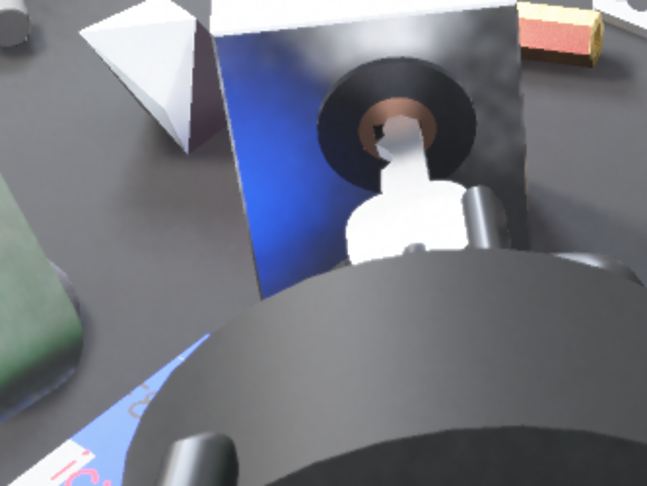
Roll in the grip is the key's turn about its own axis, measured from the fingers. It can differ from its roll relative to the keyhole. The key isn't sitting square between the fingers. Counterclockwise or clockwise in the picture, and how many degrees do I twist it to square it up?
Counterclockwise, 19°
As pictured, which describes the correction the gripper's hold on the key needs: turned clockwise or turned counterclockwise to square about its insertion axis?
It needs to be turned counterclockwise.
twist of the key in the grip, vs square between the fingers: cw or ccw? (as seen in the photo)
cw
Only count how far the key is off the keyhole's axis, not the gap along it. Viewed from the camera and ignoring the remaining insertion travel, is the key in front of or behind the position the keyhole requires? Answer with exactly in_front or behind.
in_front
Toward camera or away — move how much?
1.8 mm away from the camera.
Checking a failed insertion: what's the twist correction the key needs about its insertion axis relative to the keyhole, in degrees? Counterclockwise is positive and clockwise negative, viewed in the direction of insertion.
-9°
